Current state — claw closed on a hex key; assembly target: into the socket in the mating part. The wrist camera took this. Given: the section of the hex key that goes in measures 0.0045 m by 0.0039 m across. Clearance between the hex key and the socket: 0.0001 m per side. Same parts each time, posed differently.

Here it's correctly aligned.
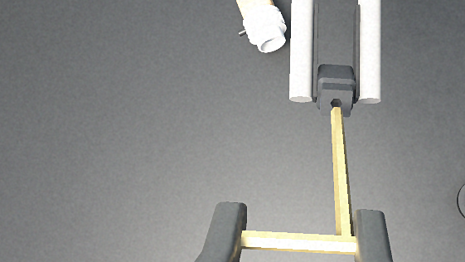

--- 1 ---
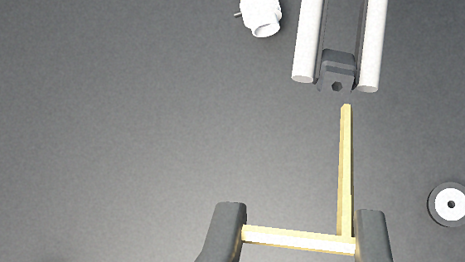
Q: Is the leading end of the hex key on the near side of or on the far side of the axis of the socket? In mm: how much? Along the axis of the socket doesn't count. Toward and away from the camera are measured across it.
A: 1.2 mm to the far side
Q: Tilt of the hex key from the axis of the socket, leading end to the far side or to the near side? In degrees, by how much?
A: 1° to the near side
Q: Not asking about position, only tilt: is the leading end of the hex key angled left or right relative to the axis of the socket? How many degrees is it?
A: 3° right
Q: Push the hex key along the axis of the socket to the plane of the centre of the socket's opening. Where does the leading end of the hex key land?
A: (344, 88)
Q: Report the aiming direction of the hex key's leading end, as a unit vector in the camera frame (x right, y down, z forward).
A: [0.06, -0.54, 0.84]

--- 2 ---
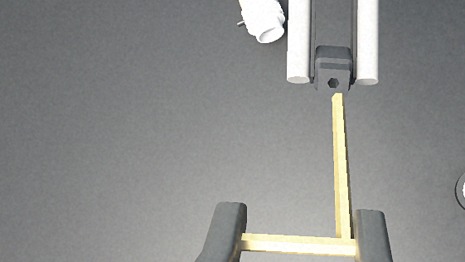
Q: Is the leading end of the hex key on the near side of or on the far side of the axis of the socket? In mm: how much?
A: 1.0 mm to the far side
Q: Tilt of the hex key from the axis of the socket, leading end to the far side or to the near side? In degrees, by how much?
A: 5° to the near side
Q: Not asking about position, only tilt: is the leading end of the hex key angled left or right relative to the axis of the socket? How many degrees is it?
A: 1° right
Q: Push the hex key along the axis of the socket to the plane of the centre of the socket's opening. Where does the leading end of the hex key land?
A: (337, 85)
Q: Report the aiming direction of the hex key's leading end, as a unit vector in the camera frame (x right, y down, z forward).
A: [0.02, -0.60, 0.80]

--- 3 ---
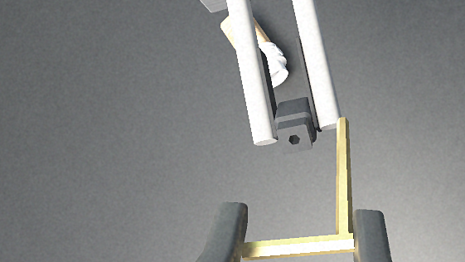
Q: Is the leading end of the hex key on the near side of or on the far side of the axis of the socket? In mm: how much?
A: 8.6 mm to the near side
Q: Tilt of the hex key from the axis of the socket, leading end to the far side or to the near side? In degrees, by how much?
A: 3° to the far side
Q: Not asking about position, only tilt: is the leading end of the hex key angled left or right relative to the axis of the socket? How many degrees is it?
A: 2° right
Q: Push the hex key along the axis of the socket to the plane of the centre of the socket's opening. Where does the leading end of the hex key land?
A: (342, 121)
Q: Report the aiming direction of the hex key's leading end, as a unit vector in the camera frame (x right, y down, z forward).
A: [0.05, -0.47, 0.88]

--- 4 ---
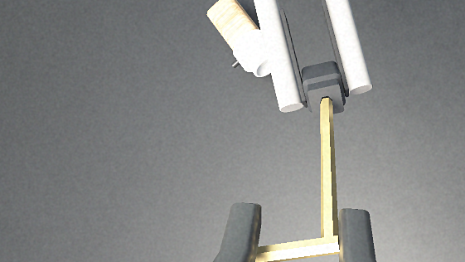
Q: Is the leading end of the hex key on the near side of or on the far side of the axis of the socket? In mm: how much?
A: 0.0 mm
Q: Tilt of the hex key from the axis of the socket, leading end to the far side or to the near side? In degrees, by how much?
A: 5° to the near side
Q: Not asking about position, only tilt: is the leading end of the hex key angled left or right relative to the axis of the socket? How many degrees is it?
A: 5° right
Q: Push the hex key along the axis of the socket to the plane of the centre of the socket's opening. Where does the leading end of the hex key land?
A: (326, 101)
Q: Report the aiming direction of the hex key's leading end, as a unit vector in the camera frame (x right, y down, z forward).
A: [0.01, -0.57, 0.82]
